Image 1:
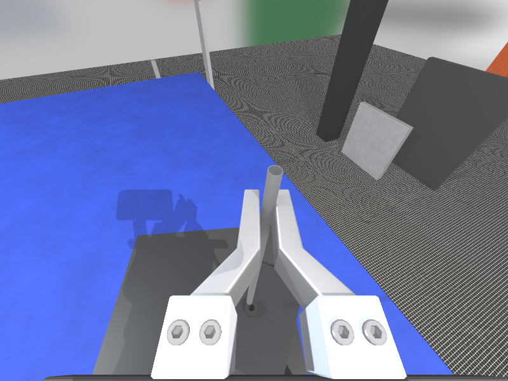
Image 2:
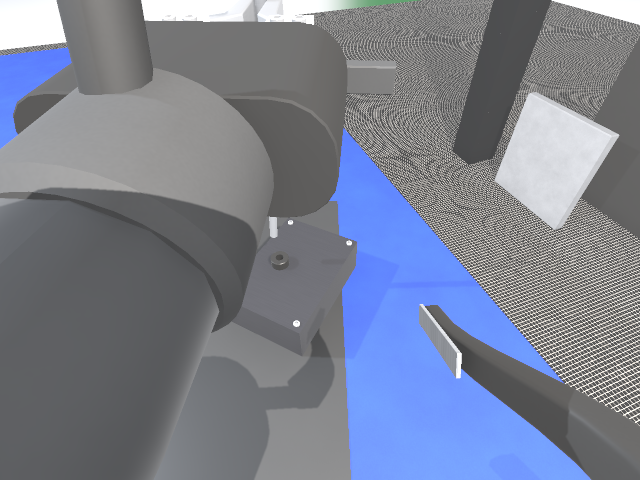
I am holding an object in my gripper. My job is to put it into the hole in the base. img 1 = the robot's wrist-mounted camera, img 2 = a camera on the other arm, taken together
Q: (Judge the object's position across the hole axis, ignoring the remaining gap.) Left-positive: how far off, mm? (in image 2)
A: 1.7 mm
